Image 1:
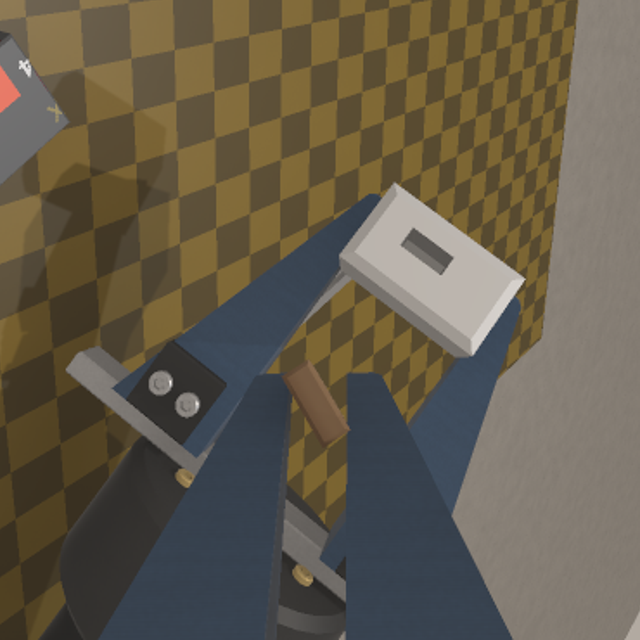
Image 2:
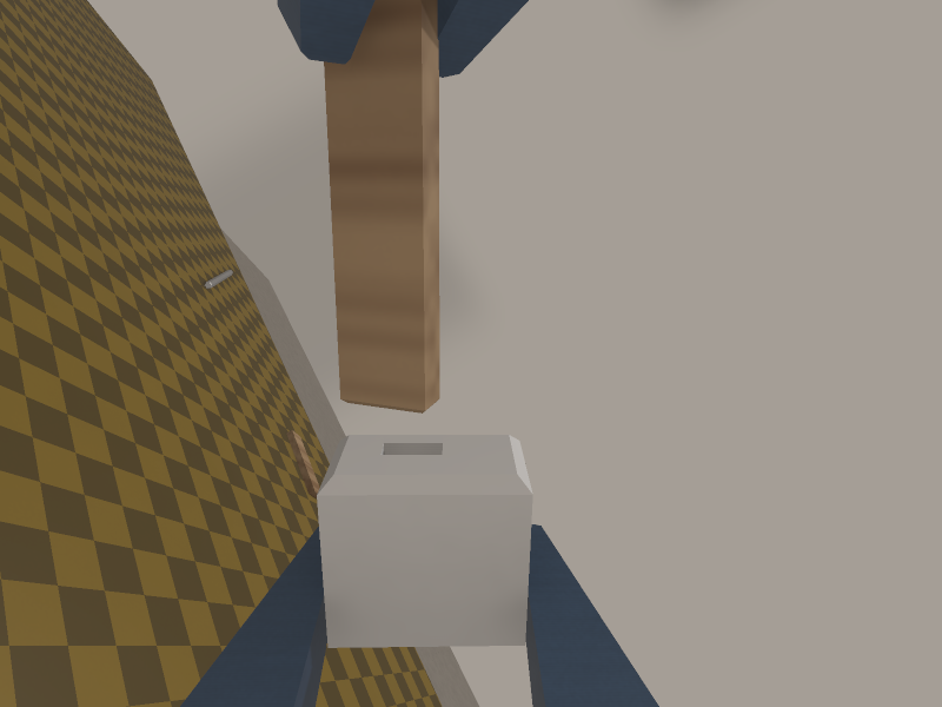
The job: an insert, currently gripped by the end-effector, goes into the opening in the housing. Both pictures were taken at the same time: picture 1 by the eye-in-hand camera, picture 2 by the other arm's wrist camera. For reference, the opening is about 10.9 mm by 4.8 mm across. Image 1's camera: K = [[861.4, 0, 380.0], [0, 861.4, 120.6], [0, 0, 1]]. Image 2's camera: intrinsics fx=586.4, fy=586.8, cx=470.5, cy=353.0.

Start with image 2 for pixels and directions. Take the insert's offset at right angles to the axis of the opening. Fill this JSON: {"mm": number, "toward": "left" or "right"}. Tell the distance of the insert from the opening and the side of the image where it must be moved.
{"mm": 3, "toward": "right"}
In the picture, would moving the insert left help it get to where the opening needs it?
No
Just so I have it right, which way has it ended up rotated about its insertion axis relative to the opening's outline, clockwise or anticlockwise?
Clockwise
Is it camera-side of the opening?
Yes.
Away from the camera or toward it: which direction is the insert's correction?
Away from the camera.
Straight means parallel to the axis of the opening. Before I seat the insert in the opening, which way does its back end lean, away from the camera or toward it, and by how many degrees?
Away from the camera, by 2 degrees.
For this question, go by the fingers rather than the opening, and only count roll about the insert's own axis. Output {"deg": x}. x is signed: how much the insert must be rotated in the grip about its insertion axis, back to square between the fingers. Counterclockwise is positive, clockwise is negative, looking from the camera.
{"deg": -32}
